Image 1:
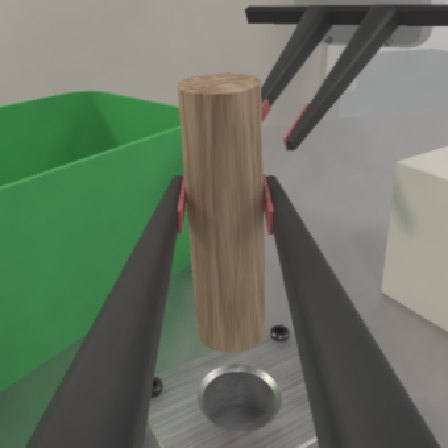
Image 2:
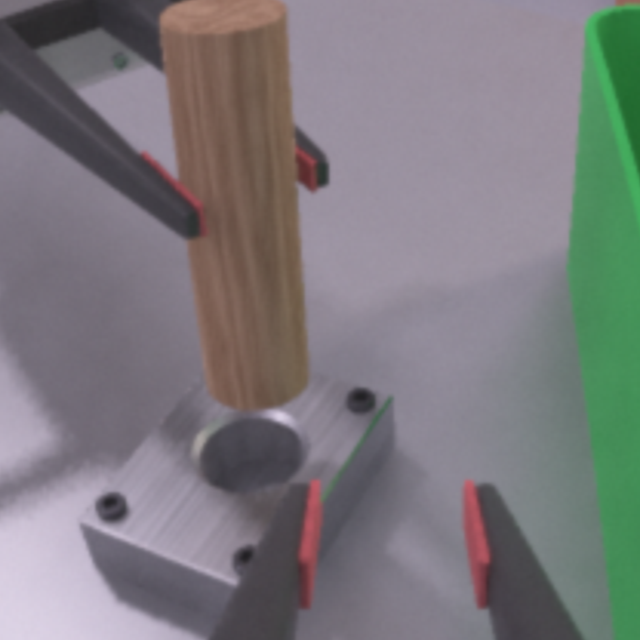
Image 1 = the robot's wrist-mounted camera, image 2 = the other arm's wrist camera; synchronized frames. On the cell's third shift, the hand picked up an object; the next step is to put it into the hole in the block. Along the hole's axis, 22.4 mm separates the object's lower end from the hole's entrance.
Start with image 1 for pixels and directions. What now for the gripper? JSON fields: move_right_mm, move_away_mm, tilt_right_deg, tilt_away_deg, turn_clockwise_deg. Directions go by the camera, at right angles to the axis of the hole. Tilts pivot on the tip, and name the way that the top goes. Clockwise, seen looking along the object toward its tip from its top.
{"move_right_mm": 2.8, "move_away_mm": -3.7, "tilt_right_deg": 3, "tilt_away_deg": 3, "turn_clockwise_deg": 0}
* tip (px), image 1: [231, 326]
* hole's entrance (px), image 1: [239, 395]
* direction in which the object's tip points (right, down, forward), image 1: [0.05, 0.94, 0.34]
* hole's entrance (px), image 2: [250, 449]
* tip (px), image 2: [257, 377]
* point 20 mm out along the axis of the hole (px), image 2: [238, 381]
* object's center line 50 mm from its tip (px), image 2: [235, 153]
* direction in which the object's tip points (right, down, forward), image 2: [0.02, 0.78, 0.63]
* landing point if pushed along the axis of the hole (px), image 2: [269, 454]
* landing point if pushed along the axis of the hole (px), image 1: [230, 385]
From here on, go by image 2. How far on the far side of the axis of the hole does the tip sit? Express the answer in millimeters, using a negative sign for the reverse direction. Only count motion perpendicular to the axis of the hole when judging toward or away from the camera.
-2.5
